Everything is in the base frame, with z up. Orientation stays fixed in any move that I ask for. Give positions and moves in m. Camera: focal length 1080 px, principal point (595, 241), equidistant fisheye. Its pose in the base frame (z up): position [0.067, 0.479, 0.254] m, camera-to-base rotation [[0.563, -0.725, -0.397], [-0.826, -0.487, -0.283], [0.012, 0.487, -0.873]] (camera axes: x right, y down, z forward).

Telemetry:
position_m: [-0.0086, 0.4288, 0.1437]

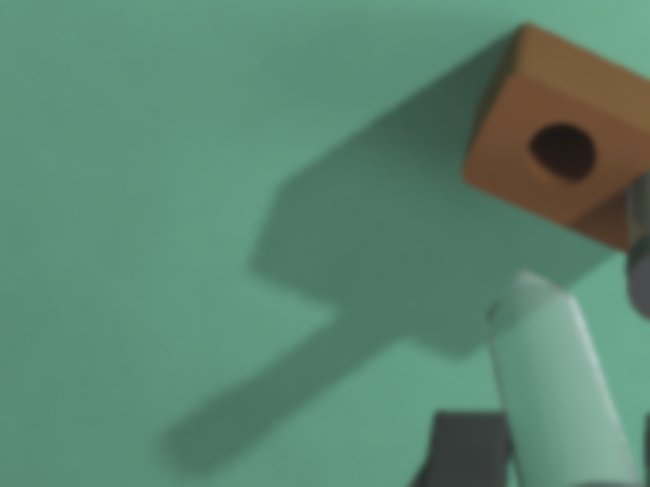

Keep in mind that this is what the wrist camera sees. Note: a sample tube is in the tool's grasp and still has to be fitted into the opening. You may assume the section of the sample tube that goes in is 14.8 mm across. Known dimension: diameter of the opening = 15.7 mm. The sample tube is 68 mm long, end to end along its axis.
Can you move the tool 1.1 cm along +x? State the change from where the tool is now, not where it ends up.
[0.0110, 0.0000, 0.0000]
